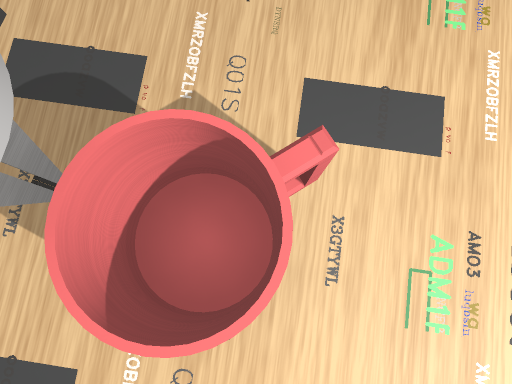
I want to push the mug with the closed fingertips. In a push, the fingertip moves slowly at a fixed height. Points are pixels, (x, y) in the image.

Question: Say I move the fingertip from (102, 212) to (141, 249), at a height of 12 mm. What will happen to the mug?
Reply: It slides, and turns counterclockwise by about 5° (seen from above).
